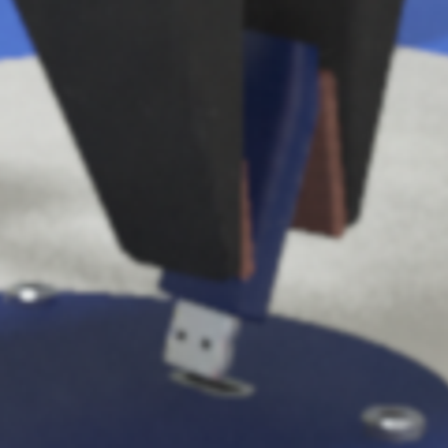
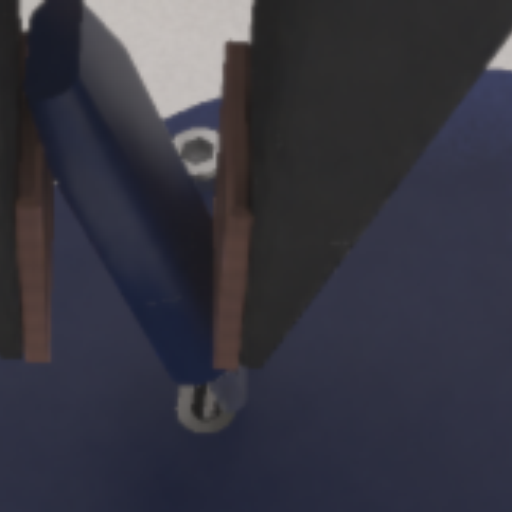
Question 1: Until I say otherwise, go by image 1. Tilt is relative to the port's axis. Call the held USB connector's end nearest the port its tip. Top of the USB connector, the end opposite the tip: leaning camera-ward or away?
Away
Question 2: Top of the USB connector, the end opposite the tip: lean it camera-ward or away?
Camera-ward
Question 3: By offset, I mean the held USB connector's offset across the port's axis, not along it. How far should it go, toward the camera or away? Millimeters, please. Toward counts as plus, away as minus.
-1.1 mm
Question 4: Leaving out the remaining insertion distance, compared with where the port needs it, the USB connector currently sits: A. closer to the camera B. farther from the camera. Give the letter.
A
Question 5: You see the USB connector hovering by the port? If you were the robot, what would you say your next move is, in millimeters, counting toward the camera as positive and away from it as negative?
-1.1 mm
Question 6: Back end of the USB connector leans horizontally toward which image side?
Right
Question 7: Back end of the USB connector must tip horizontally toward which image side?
Left
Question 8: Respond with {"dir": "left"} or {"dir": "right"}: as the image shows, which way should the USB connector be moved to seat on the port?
{"dir": "right"}
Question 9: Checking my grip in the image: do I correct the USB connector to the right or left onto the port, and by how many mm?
Right, 1.9 mm
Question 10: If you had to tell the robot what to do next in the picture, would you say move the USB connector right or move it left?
I'd say move it right.
